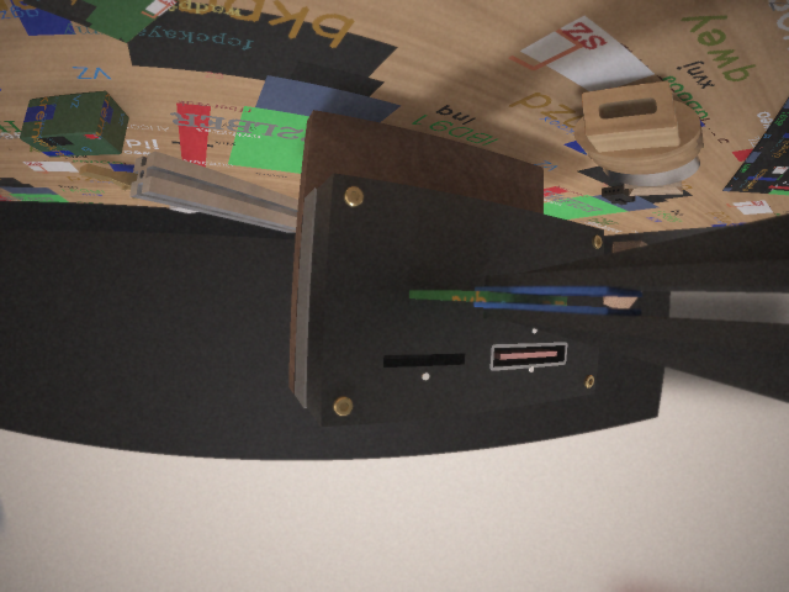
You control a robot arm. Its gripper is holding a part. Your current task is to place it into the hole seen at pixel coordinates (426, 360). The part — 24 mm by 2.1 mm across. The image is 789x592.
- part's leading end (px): (447,296)
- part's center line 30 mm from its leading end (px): (525,298)
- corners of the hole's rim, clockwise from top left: (383,355), (465,353), (464,364), (383,367)
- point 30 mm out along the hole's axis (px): (495,383)
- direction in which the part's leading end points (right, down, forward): [-0.44, -0.02, 0.90]
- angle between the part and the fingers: 0.0°
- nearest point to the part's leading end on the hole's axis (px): (427,360)
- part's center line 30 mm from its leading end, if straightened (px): (521,299)
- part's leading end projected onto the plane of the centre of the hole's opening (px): (446,296)
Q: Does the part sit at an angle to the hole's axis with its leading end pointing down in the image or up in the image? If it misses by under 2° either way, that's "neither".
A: neither
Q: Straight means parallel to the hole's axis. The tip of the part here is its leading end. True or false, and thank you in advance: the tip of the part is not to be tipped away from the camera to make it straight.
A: False
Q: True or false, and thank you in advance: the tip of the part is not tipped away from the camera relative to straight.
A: True
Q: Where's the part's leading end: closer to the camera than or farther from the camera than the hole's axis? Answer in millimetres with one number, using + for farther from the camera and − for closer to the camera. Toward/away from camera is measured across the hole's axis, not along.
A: 2.4
